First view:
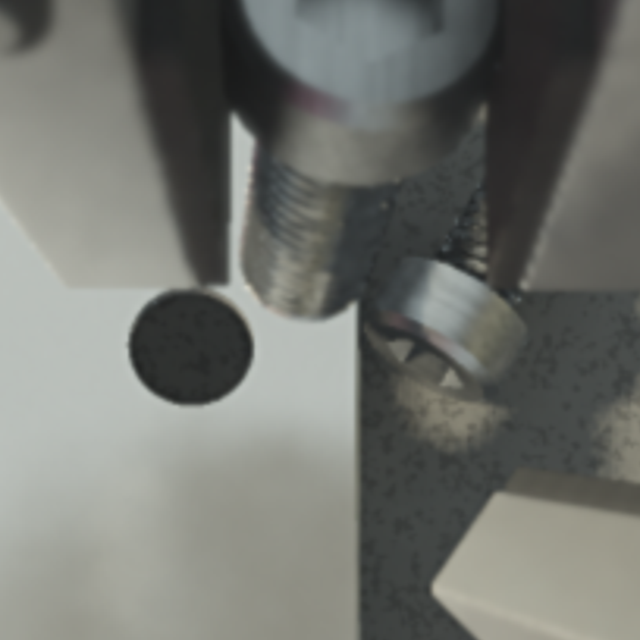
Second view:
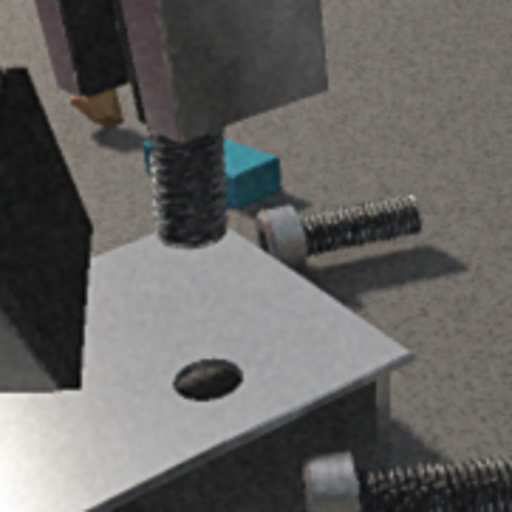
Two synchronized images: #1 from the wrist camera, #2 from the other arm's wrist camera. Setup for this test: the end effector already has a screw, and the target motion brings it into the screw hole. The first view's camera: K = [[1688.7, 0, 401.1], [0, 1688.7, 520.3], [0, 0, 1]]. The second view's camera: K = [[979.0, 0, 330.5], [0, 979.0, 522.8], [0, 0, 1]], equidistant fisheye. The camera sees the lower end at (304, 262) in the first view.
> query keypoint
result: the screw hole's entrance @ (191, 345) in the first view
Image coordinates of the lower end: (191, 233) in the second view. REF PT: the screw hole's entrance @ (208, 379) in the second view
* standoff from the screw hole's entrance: 32 mm
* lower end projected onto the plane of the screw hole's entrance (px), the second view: (218, 415)
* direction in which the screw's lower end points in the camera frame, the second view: [-0.03, 0.69, 0.72]
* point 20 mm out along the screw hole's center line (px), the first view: (184, 269)
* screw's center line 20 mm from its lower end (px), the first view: (335, 133)
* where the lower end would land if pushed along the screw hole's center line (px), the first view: (291, 385)
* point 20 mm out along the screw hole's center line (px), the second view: (192, 273)
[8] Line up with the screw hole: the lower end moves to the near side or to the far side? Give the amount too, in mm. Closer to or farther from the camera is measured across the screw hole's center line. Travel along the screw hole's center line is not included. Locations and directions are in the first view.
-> 4 mm to the far side
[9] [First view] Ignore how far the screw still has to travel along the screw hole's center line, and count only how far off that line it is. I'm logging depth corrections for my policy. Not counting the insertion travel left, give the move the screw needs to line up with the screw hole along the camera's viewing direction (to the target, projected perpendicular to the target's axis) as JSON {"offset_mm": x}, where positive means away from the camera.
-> {"offset_mm": 4}
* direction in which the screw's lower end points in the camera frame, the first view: [-0.15, 0.25, 0.96]
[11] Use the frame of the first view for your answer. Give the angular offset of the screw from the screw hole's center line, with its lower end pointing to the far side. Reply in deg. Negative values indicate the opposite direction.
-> -3
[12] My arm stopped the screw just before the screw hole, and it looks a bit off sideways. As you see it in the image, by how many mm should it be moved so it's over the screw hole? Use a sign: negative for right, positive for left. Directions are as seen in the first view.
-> +9 mm
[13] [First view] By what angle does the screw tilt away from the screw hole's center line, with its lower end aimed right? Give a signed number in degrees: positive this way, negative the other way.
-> -3
